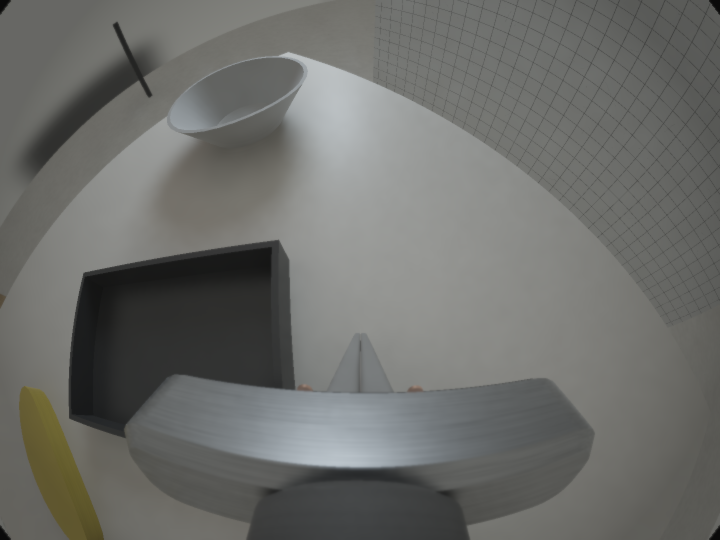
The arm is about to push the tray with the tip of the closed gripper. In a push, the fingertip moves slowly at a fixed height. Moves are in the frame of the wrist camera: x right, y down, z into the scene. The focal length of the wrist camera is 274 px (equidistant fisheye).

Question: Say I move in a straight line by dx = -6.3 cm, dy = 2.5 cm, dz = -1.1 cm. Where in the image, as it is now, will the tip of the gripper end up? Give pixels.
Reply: (240, 386)

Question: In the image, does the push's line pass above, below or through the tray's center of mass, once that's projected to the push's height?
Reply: Below it

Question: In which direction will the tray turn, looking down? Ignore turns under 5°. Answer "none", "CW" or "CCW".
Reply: CW

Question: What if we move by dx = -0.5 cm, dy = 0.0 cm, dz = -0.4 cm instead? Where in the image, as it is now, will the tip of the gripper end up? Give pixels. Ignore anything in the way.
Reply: (351, 342)

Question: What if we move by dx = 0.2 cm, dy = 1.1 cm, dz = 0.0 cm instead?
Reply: (363, 360)

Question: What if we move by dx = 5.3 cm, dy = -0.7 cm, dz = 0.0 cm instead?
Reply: (460, 325)
